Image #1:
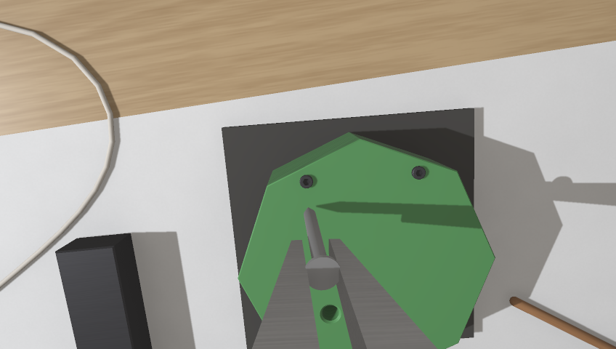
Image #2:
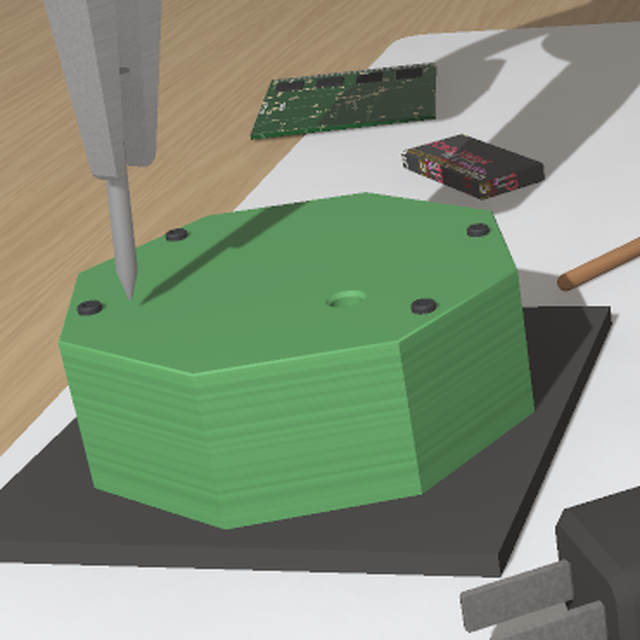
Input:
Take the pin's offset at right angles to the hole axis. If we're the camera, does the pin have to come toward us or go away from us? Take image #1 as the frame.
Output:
away from us
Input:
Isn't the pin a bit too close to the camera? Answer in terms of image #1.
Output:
Yes
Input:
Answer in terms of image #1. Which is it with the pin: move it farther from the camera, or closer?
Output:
Move it farther from the camera, 39.6 mm.
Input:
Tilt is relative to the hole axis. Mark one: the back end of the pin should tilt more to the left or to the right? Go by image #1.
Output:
left
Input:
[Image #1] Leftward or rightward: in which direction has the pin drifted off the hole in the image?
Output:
Leftward
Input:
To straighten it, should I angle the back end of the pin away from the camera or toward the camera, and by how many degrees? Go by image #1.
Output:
Toward the camera, 5.4 degrees
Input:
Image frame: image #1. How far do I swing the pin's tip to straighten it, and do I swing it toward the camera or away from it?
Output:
5.4°, away from the camera
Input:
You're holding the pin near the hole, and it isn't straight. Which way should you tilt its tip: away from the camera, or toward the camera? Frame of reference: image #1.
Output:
away
